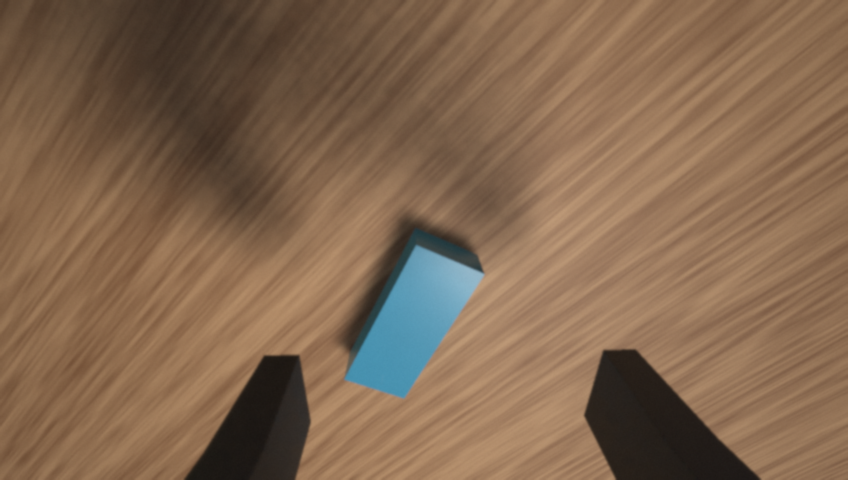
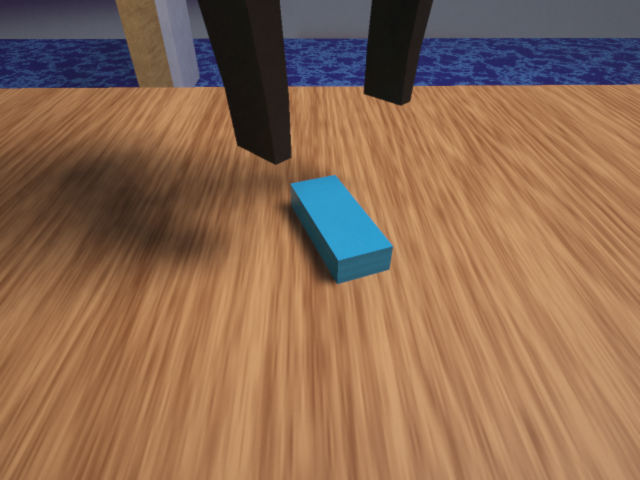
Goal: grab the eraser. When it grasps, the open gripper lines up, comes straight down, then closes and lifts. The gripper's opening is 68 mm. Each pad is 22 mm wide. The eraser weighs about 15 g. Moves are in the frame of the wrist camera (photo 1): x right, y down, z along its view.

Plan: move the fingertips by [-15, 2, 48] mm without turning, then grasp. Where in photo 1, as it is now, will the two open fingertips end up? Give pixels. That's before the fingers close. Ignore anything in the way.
[306, 342] and [491, 339]

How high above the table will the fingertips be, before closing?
5 mm

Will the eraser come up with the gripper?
Yes.
